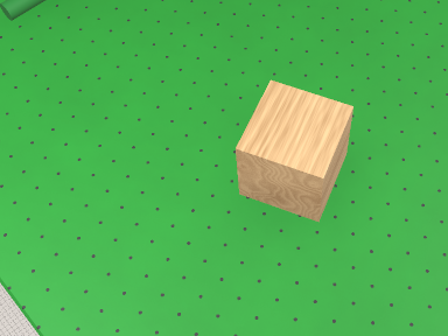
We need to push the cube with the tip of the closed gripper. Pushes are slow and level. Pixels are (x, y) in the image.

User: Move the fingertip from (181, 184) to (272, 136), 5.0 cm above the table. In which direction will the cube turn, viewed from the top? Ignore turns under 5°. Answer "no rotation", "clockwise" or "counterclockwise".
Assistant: clockwise
